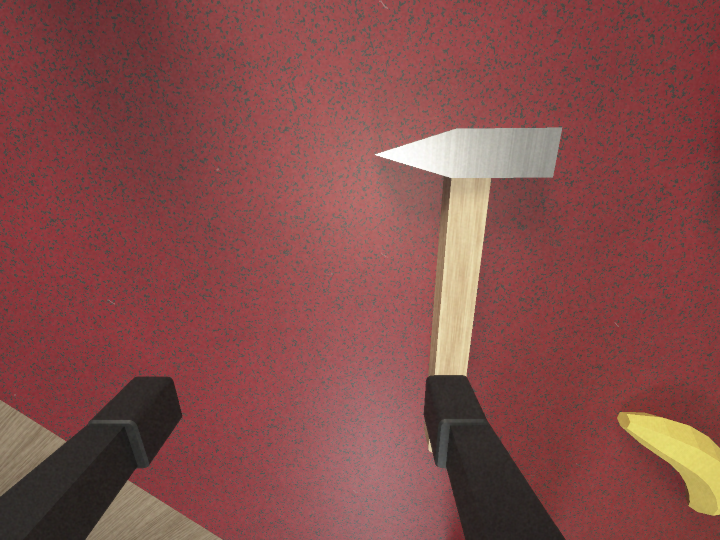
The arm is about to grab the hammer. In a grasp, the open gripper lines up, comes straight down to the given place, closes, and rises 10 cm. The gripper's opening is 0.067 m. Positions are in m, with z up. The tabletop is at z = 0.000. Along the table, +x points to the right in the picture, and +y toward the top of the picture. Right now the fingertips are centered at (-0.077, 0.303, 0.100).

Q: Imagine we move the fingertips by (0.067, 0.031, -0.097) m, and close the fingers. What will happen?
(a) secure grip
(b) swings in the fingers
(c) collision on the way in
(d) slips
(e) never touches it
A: a

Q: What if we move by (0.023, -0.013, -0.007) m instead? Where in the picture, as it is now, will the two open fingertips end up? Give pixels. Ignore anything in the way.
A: (275, 416) and (494, 415)

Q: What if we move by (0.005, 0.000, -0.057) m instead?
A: (260, 305) and (412, 304)
